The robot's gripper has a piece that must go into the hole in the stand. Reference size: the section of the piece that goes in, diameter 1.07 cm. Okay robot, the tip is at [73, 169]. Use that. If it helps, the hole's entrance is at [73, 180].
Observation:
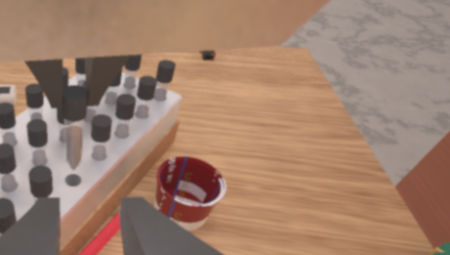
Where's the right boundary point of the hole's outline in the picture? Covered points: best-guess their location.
[81, 180]

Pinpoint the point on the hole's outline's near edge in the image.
[73, 186]

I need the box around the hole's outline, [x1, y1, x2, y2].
[64, 173, 81, 186]

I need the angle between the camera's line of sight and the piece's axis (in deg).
43

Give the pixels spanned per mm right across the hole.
1.5

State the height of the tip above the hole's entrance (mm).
17.2

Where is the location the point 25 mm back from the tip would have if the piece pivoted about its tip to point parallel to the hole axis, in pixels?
[74, 139]

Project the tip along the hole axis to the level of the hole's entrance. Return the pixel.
[73, 187]

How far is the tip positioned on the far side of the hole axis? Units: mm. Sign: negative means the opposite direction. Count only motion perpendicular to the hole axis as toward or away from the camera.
-6.5

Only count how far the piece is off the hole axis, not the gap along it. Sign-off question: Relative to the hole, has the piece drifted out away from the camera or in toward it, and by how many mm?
In toward the camera, 6.5 mm

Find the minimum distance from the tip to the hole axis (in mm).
6.5
